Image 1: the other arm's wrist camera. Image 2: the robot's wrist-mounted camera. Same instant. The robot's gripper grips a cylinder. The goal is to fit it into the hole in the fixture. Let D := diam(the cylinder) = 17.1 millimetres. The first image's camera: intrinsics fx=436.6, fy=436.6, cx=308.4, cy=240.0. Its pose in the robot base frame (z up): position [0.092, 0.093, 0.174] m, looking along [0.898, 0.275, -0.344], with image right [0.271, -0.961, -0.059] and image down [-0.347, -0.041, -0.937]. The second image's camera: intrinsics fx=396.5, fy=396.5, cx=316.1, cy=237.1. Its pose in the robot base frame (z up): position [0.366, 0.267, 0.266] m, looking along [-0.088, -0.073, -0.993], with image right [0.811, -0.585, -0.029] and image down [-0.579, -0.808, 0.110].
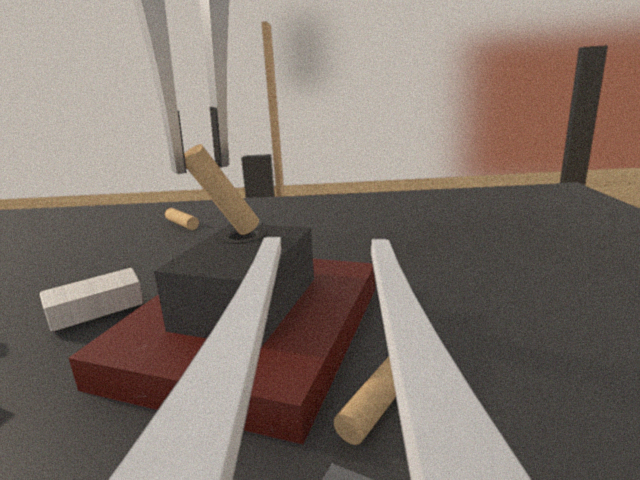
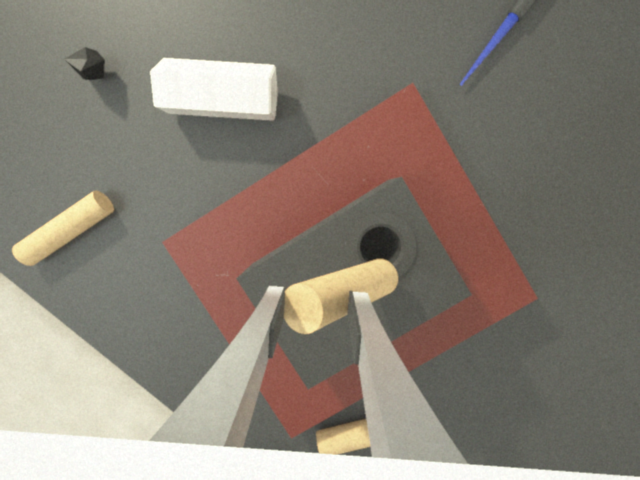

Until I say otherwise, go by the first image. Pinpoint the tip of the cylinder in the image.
[248, 225]
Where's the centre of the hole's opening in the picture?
[242, 234]
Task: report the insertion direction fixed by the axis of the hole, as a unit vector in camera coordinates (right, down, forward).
[0.06, 0.94, 0.34]
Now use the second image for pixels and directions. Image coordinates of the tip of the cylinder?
[380, 277]
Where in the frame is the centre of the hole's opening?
[380, 247]
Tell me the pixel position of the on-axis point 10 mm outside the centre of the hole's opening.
[383, 250]
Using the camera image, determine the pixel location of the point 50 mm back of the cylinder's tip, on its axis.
[326, 298]
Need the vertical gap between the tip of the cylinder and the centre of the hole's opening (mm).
9.8 mm
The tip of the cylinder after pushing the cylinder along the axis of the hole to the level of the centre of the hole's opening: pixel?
[378, 273]
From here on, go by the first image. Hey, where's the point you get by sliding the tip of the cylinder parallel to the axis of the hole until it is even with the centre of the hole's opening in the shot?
[250, 238]
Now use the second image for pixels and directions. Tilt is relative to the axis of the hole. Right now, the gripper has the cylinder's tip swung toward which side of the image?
Right
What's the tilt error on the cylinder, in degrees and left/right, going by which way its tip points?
31° right
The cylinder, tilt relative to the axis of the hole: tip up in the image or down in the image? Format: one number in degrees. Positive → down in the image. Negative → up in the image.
1
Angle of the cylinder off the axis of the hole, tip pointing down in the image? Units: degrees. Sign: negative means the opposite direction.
1
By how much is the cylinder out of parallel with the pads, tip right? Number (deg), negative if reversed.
32
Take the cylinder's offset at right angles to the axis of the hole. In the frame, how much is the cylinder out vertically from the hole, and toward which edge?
12.9 mm, toward the bottom edge
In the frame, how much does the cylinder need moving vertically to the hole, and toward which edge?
12.9 mm, toward the top edge
